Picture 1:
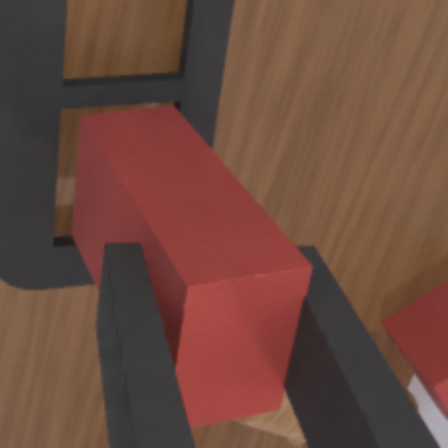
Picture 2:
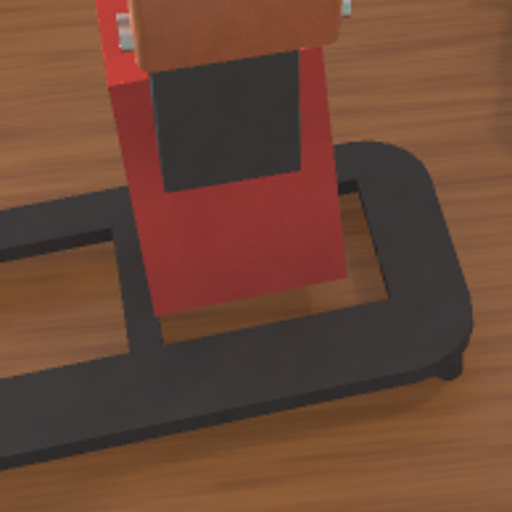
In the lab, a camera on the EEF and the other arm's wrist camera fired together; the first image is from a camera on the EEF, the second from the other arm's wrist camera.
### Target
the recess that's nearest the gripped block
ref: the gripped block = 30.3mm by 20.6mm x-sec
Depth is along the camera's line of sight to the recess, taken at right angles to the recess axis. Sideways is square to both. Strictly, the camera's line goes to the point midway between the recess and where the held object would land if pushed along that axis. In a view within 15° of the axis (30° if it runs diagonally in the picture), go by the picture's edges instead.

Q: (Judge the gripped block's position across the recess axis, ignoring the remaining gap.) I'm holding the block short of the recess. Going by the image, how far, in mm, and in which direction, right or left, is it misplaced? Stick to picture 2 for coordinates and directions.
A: 3 mm, left
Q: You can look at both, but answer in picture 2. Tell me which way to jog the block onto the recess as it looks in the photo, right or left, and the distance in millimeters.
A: Right, 3 millimeters
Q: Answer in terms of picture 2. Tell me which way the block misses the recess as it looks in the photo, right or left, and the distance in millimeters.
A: Left, 3 millimeters
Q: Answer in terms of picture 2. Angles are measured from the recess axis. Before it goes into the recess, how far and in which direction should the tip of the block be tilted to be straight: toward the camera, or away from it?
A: 4° away from the camera
